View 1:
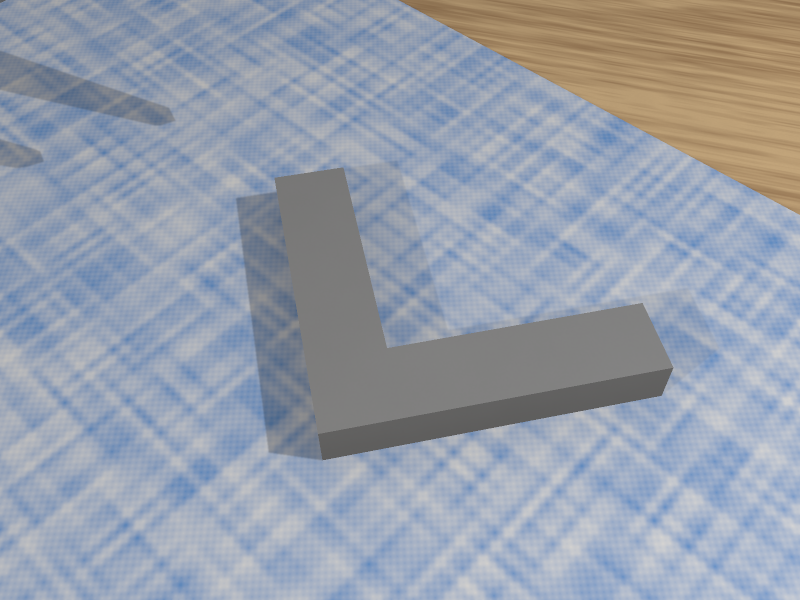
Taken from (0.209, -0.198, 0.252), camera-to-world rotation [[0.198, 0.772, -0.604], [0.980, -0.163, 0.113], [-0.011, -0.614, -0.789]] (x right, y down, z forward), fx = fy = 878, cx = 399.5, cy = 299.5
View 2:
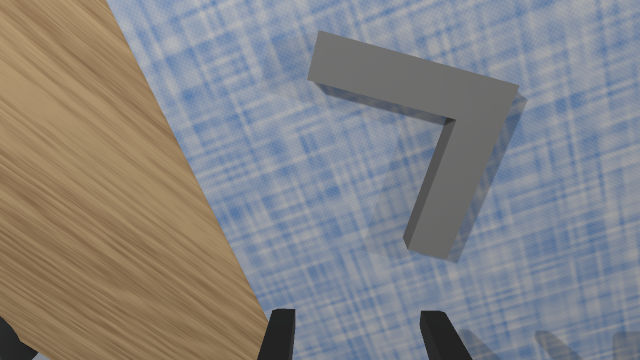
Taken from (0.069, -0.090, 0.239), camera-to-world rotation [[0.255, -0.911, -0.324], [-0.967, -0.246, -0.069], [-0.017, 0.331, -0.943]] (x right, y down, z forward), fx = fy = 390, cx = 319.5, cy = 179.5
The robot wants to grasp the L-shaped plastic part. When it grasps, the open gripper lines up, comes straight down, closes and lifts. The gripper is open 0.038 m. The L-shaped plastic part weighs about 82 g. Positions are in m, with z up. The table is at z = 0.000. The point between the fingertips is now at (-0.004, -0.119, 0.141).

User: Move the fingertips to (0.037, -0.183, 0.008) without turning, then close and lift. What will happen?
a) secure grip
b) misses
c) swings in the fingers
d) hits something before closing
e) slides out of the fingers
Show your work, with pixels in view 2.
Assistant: Open fingertips: (430, 139) and (493, 140)
Their height above the table: 0.008 m
Way in: clear.
The fingers overlap it by 0.009 m from their tips.
Width at the pads: 0.028 m
Once gripped, the pads press on it about 15° from head-on.
Weight: about 82 g
Center of mass: (426, 129), 0.024 m horizontally from the middle of where it's gripped
The pads can hold that.
Answer: a

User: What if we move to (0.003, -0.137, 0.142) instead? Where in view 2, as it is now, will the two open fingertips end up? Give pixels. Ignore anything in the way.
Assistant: (357, 312) and (485, 313)

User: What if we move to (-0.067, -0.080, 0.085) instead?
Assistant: (194, 325) and (272, 326)
